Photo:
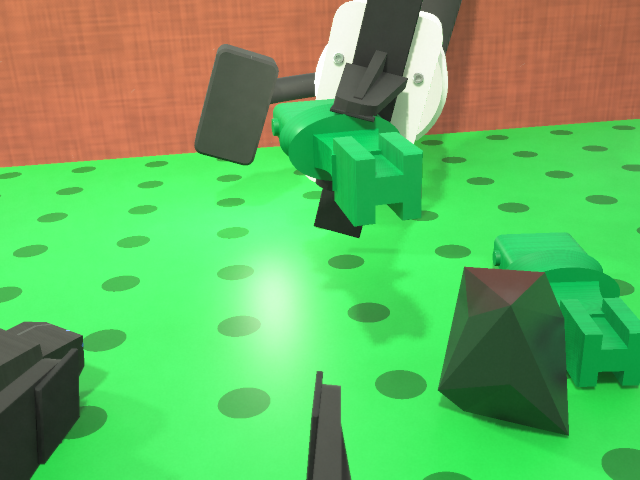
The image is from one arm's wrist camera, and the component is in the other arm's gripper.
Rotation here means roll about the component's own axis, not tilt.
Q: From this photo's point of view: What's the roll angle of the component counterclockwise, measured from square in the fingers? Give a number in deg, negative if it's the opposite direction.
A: +14.6

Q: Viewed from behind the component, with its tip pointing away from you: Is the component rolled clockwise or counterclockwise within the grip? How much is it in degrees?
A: clockwise, 14.6°

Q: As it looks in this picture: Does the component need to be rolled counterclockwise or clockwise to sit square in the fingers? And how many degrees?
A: clockwise, 14.6°

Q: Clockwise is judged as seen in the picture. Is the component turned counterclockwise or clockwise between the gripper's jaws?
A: counterclockwise
